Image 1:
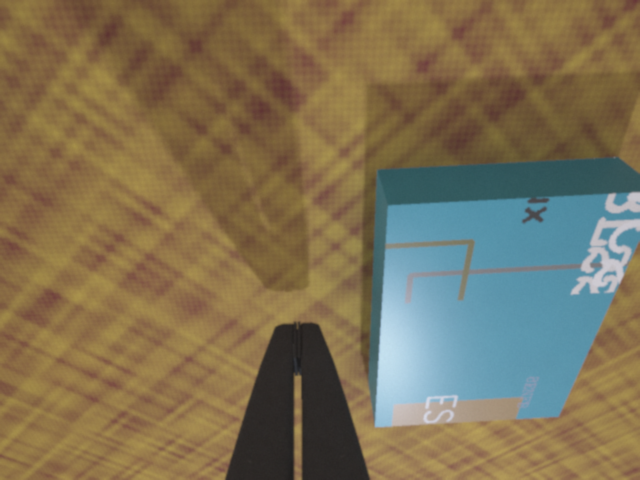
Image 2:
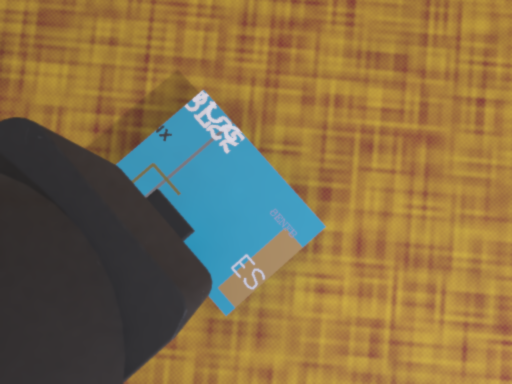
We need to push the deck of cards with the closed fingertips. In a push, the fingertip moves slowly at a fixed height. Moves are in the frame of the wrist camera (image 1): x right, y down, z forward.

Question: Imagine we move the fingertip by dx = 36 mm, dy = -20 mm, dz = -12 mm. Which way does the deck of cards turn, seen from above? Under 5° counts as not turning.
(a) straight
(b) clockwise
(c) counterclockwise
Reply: b
